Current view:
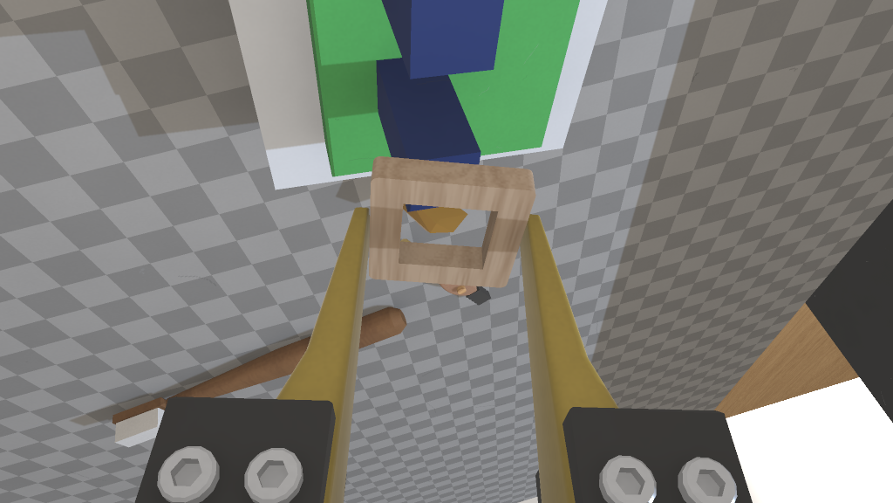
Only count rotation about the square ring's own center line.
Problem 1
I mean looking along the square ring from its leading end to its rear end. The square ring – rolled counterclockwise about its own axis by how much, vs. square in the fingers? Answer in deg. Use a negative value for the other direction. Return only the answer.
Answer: 3.2

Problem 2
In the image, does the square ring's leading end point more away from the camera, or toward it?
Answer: Away

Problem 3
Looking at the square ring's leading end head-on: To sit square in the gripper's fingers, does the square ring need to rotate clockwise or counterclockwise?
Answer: Clockwise
